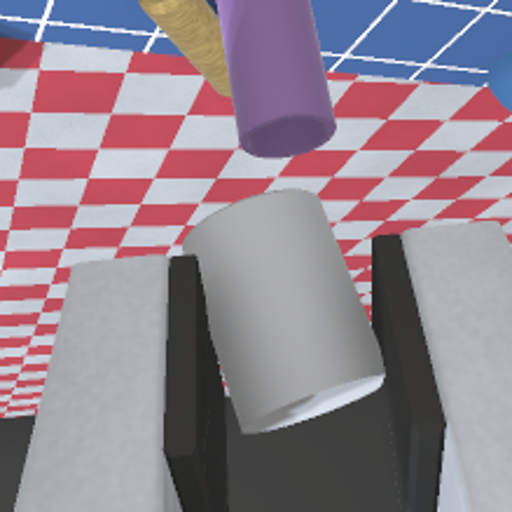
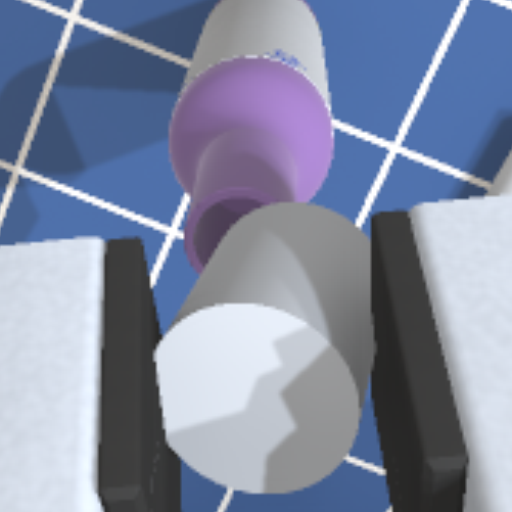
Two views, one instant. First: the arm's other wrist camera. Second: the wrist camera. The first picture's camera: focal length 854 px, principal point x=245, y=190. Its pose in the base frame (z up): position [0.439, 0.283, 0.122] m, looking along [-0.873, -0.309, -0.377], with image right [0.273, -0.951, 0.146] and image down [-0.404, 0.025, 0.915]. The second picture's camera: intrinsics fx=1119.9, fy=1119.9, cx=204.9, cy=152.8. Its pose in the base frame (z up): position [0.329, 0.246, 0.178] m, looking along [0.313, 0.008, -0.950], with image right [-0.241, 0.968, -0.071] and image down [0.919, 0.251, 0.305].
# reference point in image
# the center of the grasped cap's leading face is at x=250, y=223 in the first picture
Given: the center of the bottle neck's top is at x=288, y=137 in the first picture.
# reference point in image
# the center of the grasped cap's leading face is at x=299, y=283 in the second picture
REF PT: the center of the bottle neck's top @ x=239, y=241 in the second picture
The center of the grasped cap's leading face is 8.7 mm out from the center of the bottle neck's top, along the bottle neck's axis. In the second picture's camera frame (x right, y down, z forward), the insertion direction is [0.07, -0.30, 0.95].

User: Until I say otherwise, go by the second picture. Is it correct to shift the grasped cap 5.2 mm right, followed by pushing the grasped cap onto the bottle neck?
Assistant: Not yet. That move goes the wrong way. Tilt the grasped cap's tail end 10 degrees right, pivoting on its leading end. Shift the grasped cap 5.2 mm left. Then guide it straight on.
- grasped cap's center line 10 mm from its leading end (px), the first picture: x=285, y=318
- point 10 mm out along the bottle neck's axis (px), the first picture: x=305, y=229
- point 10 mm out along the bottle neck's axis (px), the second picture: x=234, y=288
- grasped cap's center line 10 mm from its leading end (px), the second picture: x=275, y=341
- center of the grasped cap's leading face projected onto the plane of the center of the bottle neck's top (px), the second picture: x=298, y=242
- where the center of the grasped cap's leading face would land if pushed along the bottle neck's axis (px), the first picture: x=238, y=143

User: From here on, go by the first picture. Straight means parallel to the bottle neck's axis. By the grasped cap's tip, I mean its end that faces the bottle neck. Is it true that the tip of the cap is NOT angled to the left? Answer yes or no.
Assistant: no

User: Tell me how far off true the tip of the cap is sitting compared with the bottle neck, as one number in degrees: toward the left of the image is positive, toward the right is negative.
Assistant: 10°
